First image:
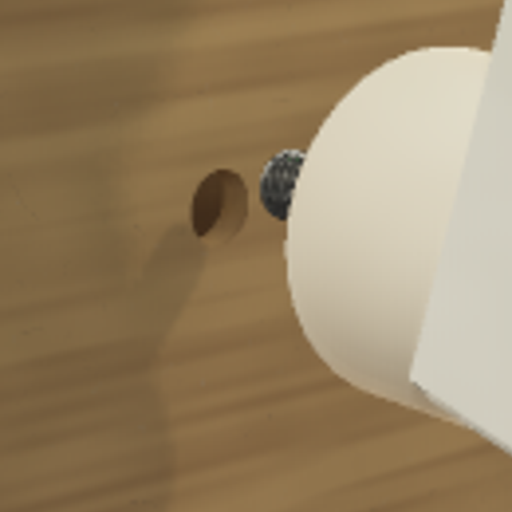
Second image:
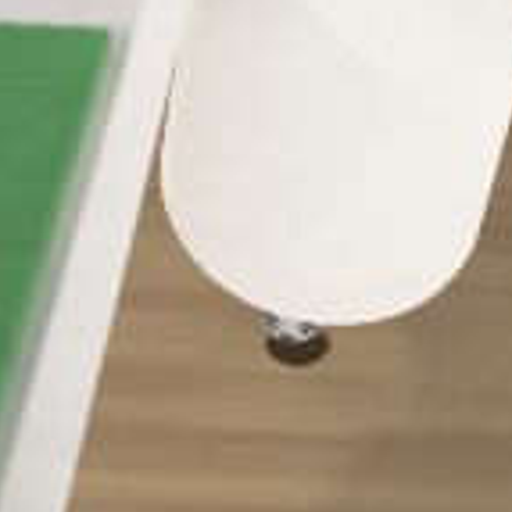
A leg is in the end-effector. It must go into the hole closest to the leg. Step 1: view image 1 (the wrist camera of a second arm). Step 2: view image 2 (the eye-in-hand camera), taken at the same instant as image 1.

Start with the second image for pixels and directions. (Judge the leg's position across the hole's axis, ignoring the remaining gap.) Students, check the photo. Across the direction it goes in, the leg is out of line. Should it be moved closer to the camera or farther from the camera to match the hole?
Farther

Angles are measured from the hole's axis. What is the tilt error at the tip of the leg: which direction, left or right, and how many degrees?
Left, 8°

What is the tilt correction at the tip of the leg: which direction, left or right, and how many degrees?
Right, 8°

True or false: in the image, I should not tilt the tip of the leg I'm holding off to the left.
True
